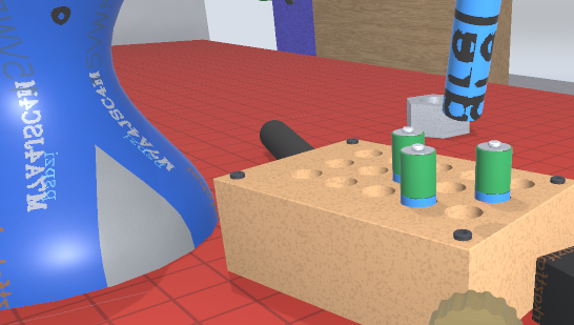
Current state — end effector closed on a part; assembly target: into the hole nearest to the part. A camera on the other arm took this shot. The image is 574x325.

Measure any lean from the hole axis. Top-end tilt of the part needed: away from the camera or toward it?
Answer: The top end needs tilting 15° away from the camera.
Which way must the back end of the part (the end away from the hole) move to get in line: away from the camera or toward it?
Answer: Away from the camera
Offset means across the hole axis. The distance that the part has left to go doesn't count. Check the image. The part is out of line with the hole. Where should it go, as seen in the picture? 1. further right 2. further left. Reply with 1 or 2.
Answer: 1
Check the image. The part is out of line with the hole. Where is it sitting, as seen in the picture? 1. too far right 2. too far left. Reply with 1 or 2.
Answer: 2
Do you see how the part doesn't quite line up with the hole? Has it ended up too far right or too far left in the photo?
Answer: It's ended up too far left.
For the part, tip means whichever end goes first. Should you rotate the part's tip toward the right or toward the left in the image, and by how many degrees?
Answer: Toward the right, 7°
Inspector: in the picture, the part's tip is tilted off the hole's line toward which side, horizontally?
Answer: Left
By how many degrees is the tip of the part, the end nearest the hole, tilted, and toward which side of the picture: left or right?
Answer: 7° to the left
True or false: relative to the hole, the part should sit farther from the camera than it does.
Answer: False
